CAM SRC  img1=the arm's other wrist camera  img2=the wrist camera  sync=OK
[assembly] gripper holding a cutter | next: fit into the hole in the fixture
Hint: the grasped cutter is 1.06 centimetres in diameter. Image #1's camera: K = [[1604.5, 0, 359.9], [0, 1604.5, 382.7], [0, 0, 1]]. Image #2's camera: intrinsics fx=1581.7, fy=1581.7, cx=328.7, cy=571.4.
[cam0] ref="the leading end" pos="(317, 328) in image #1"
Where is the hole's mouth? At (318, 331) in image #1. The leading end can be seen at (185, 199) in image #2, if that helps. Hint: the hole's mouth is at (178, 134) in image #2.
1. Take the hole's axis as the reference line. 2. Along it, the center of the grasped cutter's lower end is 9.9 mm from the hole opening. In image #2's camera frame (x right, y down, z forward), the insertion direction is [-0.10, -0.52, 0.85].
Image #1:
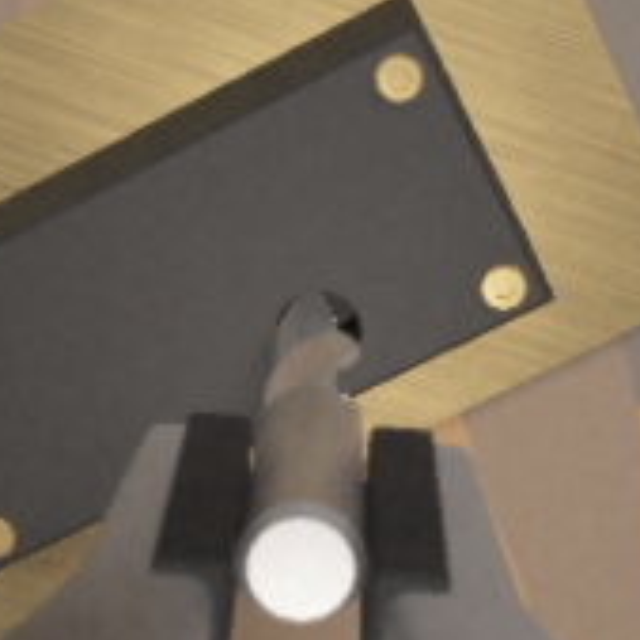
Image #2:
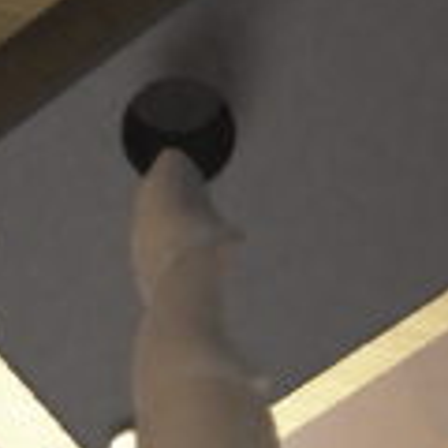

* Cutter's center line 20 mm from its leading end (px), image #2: (193, 287)
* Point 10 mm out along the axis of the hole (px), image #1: (317, 354)
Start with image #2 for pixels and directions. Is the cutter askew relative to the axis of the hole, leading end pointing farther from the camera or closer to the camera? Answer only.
Closer
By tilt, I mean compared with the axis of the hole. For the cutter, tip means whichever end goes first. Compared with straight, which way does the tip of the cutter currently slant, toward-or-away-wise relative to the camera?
Toward the camera
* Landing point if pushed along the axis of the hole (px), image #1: (319, 307)
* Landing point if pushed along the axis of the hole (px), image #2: (183, 167)
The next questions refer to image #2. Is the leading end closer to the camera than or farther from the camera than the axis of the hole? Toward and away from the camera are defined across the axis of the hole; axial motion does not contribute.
Farther
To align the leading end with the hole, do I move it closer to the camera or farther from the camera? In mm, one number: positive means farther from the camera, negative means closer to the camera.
-3
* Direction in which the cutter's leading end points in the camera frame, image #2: [-0.11, -0.57, 0.81]
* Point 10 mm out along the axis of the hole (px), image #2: (181, 164)
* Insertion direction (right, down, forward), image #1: [-0.01, -0.32, 0.95]
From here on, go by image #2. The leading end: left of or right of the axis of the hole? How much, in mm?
0 mm
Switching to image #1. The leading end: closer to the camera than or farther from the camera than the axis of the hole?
Closer
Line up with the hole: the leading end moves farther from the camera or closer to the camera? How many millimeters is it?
3 mm farther
